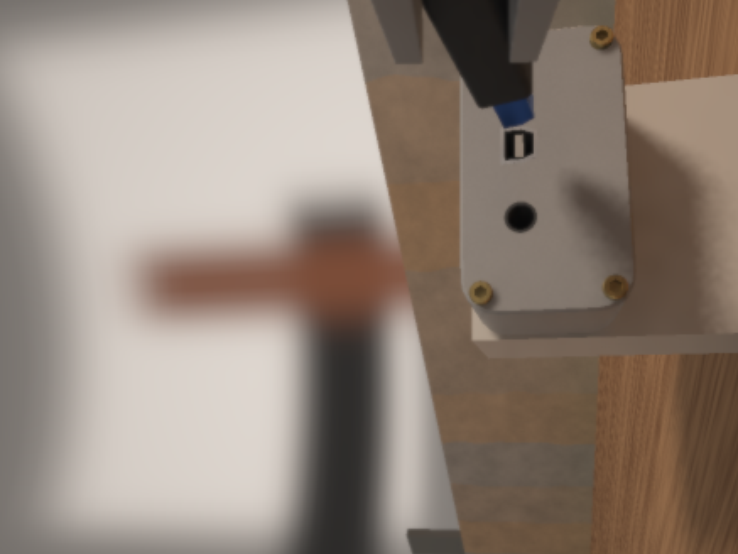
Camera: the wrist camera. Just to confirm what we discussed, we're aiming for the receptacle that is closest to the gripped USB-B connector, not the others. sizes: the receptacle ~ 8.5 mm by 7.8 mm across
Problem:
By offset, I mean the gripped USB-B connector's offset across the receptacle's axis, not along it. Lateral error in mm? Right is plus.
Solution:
1 mm
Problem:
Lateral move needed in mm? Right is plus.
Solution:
-1 mm
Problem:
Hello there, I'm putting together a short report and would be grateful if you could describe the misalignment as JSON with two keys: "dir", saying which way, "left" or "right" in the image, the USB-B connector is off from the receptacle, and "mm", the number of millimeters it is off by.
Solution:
{"dir": "right", "mm": 1}
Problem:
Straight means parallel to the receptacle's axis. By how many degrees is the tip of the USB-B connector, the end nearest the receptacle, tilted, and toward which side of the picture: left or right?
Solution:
11.4° to the right
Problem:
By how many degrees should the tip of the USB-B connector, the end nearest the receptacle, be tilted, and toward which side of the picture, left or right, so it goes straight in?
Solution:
11.4° to the left
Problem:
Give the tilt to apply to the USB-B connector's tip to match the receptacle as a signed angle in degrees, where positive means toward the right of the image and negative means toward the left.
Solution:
-11.4°
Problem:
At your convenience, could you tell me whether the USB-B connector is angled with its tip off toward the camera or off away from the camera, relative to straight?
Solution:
Toward
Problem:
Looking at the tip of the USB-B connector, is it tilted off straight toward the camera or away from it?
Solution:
Toward
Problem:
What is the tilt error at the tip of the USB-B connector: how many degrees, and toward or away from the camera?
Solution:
3.9° toward the camera
